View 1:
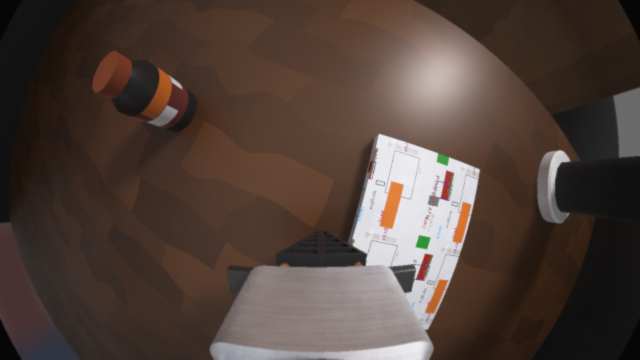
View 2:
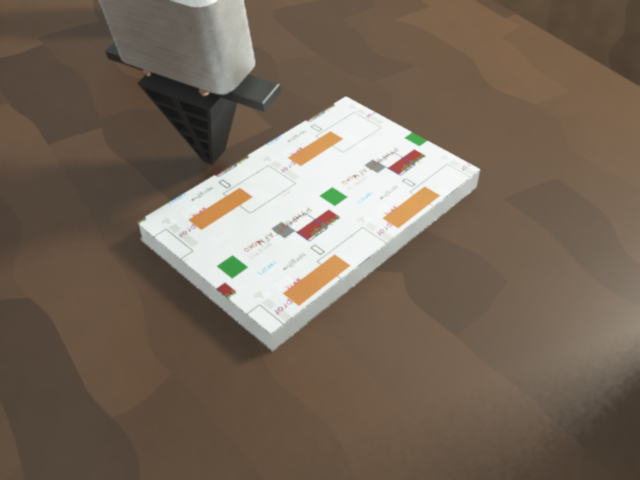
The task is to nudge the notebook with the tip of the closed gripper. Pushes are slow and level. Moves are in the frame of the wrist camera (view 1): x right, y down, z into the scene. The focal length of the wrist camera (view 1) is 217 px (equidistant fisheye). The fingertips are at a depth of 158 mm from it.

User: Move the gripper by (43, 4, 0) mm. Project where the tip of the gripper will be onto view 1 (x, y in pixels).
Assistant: (376, 242)

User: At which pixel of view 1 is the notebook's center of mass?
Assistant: (409, 245)

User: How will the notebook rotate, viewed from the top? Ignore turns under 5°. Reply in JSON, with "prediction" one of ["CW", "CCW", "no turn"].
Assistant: {"prediction": "no turn"}
